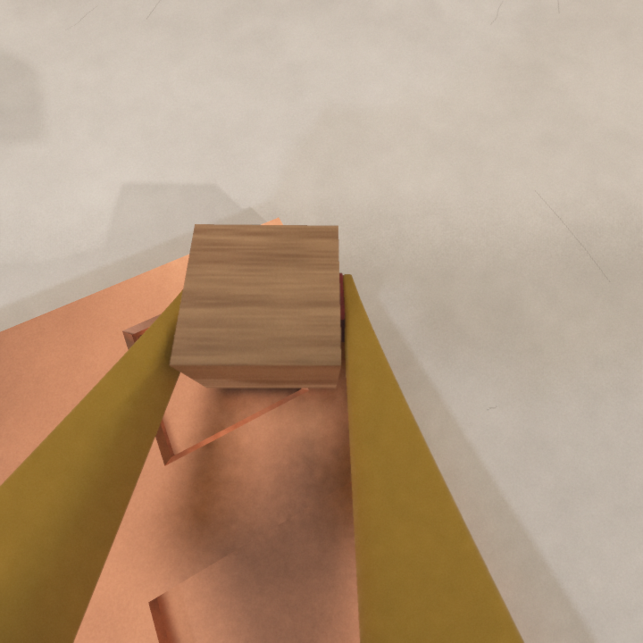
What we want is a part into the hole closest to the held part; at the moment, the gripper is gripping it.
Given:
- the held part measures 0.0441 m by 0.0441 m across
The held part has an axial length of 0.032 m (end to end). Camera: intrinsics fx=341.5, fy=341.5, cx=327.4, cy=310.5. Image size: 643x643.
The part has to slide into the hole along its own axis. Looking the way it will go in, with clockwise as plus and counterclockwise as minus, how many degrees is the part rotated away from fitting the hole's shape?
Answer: +27°
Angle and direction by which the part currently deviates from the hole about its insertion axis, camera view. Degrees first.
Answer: 27° clockwise
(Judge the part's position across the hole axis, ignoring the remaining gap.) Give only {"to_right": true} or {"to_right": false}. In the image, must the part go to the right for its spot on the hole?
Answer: {"to_right": false}
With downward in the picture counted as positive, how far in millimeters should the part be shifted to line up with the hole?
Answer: +12 mm
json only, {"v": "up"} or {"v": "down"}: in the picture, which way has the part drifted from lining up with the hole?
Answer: {"v": "up"}
